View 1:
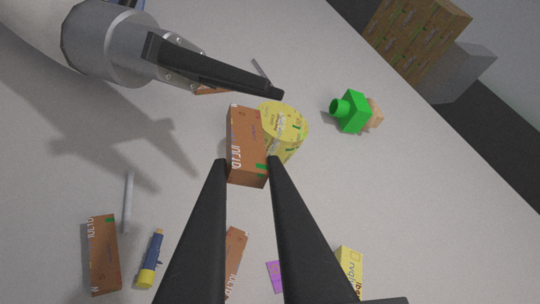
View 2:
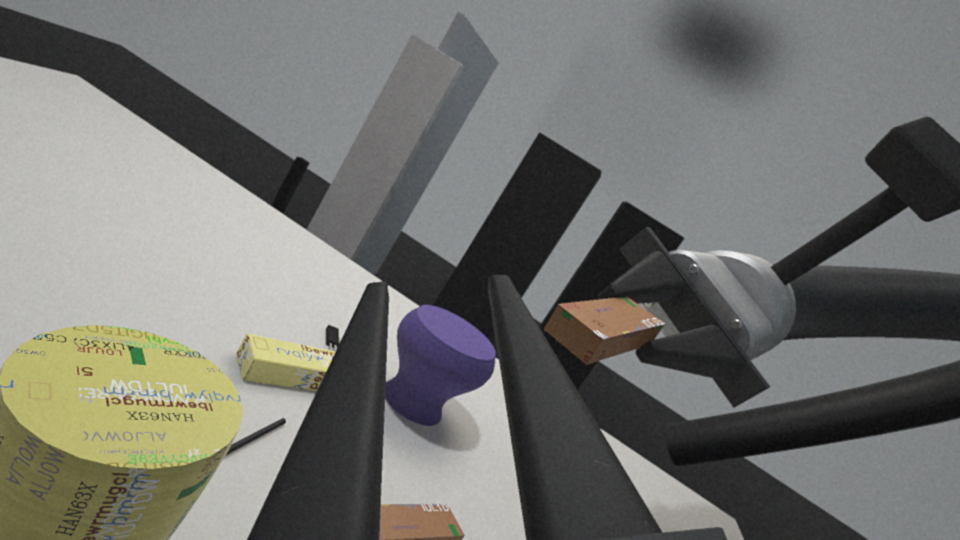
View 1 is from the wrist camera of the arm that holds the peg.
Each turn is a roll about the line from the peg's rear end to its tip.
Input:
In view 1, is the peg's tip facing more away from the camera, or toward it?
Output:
away
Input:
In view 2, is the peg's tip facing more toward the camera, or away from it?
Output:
toward
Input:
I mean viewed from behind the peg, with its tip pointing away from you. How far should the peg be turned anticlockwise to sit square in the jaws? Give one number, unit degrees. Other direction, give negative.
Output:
+19.8
